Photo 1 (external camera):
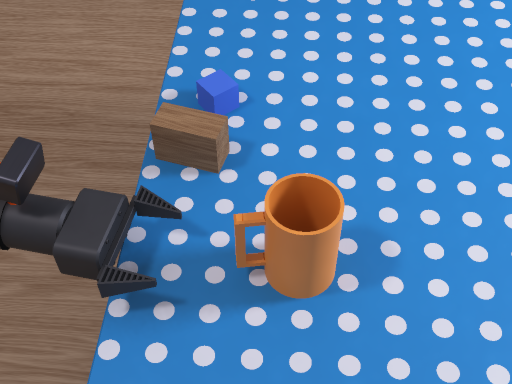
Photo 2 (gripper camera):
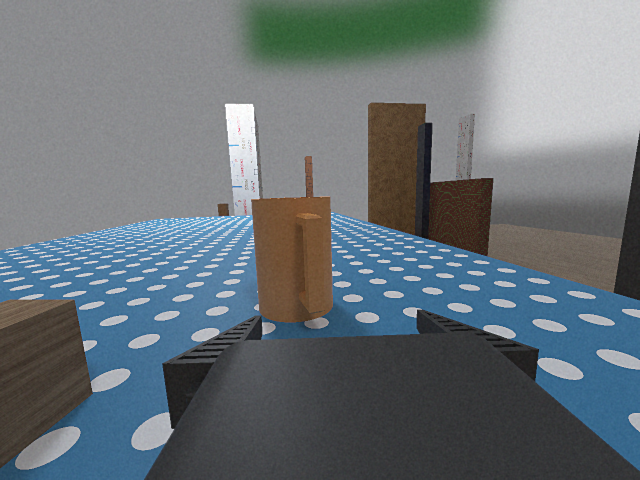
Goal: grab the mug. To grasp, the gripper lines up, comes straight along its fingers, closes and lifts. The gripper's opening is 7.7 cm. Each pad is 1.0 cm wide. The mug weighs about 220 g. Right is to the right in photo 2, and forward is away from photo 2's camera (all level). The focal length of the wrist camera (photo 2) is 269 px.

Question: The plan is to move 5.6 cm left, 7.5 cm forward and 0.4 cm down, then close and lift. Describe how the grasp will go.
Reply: A finger hits the mug on the way in.

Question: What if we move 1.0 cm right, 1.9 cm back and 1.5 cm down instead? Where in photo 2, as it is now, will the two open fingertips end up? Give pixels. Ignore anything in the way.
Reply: [277, 377] and [453, 370]

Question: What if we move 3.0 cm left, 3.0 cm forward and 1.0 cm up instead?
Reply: [221, 286] and [349, 282]

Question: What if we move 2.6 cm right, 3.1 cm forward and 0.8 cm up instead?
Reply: [314, 285] and [441, 281]

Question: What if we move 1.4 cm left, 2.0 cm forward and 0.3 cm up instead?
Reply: [245, 303] and [380, 298]

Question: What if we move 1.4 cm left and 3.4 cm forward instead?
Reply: [251, 298] and [374, 294]

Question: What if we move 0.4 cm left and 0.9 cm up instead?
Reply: [253, 307] and [409, 302]
